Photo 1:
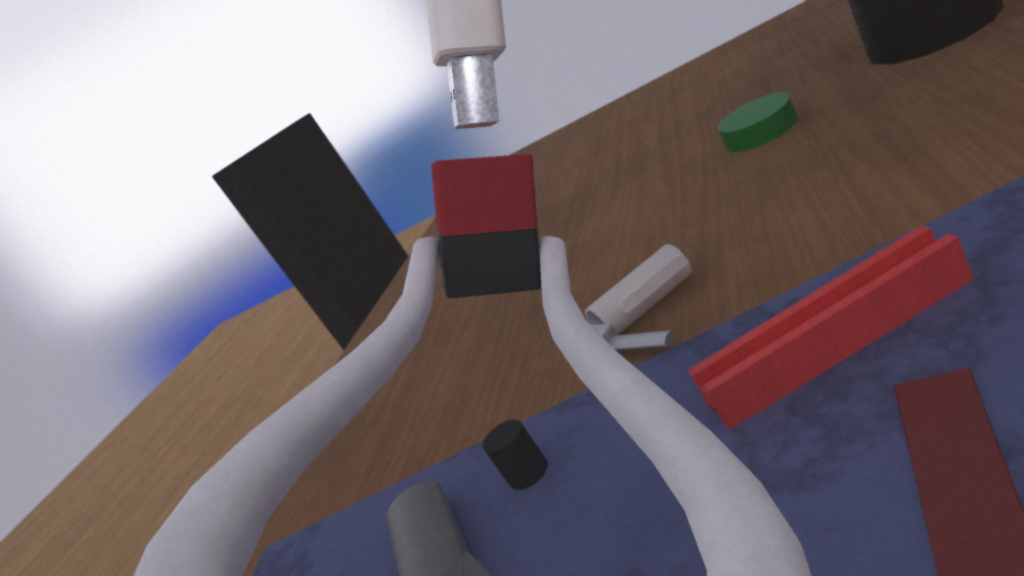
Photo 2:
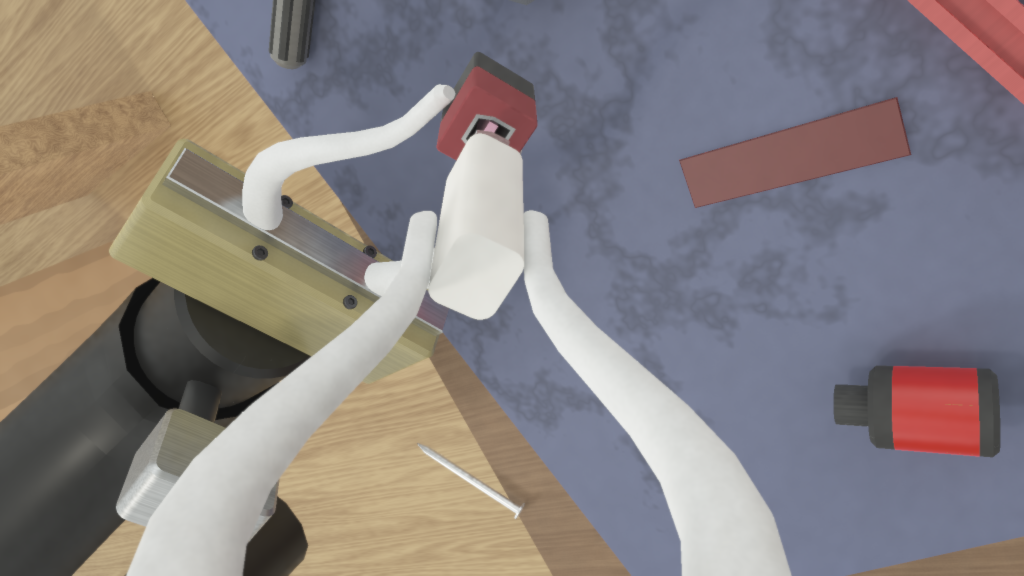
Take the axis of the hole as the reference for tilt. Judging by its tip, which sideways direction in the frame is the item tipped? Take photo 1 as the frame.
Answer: Right
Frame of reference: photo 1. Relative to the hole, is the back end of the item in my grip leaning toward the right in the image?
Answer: No
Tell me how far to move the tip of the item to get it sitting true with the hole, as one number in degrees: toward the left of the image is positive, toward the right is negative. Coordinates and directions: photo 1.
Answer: 2°
